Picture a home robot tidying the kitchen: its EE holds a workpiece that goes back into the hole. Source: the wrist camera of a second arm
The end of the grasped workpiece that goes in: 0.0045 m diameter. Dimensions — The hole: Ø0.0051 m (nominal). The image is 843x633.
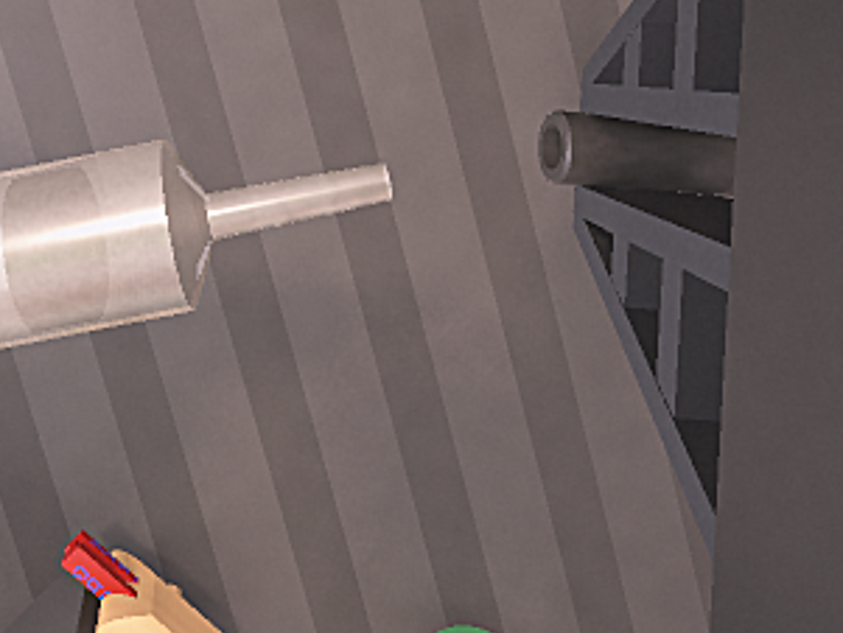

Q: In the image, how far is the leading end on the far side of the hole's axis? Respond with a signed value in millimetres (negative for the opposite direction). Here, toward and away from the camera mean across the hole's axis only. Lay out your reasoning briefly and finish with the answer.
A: Leading end at (387, 181), hole at (551, 147)
Gap along the axis ≈ 20.1 mm
Pushed straight in, it lands at (583, 194)
Its miss has a component of 32.2 px nearer to the camera
Scale that way ≈ 4.31 px/mm
Offset = 32.2 / 4.31 = 7.5 mm
Final answer: -7.5
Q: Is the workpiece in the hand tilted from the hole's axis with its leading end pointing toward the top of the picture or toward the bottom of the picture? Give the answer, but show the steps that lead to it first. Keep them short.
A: Leading end at (387, 181)
30 mm back along its center line: (91, 240)
If it were straight, that would be at (82, 161)
The difference has a component of 80.9 px toward the bottom of the picture
At about 10.45 px/mm, that's 80.9 / 10.45 = 7.7 mm
Its tail end leans asin(7.7 / 30) = 15° that way, so its leading end points toward the top of the picture
Final answer: Up
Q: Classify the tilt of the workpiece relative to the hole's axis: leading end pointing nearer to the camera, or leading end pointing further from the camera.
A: Nearer
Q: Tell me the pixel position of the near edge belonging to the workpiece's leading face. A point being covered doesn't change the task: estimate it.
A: (390, 182)
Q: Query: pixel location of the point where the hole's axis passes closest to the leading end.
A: (373, 134)
